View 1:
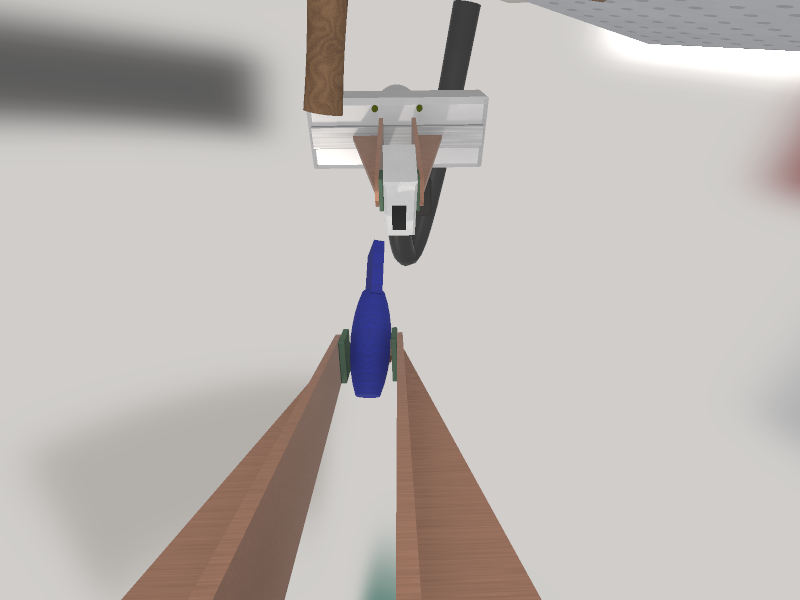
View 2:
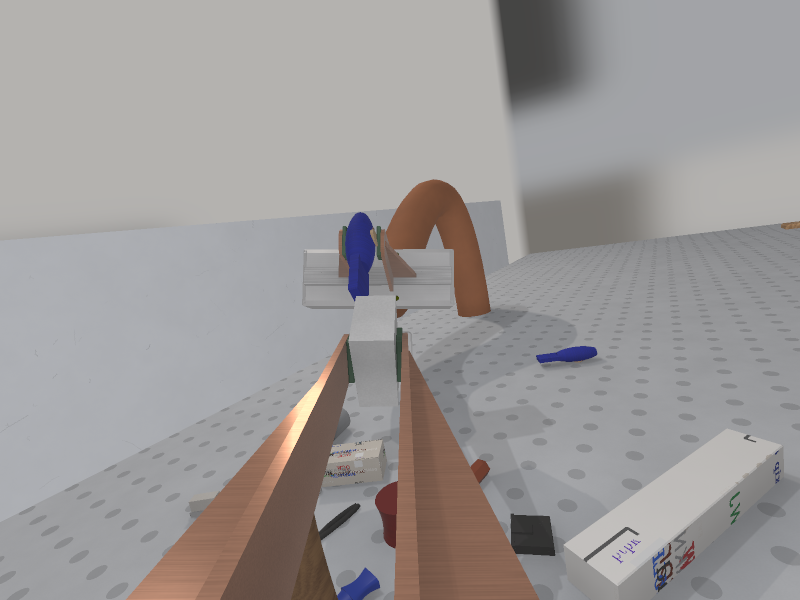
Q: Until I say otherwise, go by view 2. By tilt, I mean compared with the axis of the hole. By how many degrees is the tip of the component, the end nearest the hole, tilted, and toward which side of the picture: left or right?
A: 5° to the right
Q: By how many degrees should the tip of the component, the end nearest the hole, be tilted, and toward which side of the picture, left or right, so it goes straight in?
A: 5° to the left
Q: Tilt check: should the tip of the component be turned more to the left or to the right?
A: left
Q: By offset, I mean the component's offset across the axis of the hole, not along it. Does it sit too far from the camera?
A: Yes.
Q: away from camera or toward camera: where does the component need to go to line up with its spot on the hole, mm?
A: toward camera, 10 mm
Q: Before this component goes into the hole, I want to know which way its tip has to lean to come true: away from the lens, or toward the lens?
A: Toward the lens
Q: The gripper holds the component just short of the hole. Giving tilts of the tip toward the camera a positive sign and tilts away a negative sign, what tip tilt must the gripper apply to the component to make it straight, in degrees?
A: +8°
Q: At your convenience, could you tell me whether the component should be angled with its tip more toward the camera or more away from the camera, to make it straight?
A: Toward
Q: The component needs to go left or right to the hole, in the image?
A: Right
